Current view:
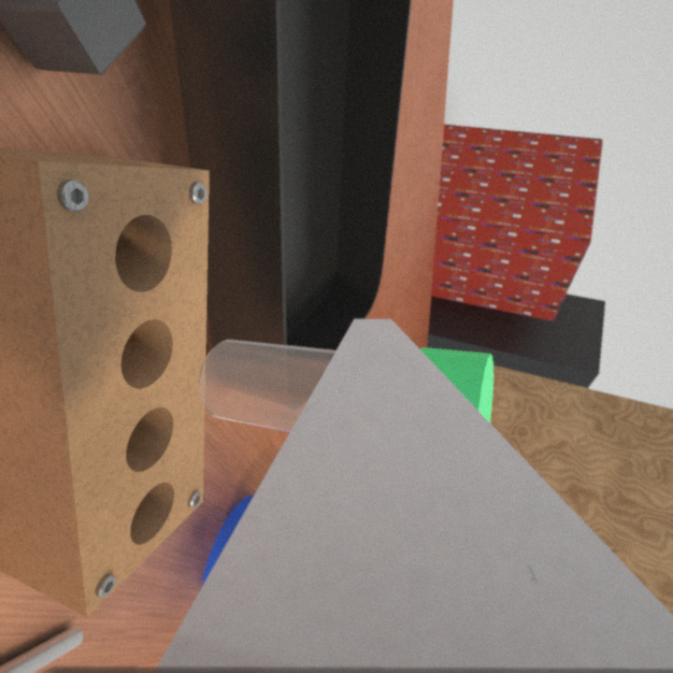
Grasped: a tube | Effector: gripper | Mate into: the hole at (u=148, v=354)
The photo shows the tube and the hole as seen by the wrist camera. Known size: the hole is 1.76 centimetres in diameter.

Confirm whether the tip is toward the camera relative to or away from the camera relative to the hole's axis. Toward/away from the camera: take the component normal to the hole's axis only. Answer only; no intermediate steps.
toward
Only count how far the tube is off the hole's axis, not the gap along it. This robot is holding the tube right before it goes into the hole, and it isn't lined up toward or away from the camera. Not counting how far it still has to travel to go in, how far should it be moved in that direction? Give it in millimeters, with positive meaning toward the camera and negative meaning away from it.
-14 mm
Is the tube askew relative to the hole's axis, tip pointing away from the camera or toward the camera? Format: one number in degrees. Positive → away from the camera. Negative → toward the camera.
9
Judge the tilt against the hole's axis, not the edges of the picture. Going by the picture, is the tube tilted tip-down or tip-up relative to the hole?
tip-down
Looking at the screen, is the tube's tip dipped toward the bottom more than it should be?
Yes
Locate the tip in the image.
(223, 378)
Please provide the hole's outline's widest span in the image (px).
72
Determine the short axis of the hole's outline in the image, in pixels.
47
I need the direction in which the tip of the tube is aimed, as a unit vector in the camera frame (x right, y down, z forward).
[-0.91, -0.08, 0.41]
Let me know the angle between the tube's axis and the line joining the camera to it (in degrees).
52
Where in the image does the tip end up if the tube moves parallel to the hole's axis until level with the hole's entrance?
(105, 342)
